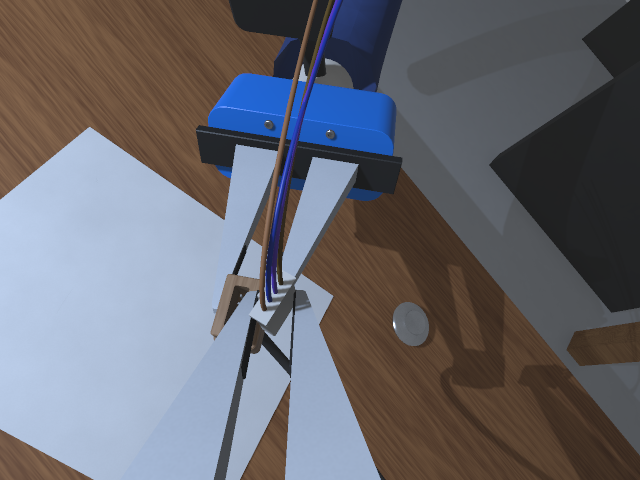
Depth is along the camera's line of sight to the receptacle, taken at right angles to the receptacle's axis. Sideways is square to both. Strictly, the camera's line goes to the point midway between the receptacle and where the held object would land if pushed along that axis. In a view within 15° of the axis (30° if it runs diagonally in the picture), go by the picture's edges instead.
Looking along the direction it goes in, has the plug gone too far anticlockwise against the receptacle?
No
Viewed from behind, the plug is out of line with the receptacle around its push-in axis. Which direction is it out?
Clockwise
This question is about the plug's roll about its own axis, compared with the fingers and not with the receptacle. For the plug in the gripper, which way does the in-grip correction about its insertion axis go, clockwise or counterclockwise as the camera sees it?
counterclockwise
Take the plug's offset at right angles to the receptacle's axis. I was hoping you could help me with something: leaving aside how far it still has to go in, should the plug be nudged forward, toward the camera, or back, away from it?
back
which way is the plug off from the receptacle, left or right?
right
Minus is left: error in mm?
11.5 mm
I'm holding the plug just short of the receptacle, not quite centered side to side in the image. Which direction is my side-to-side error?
Rightward.
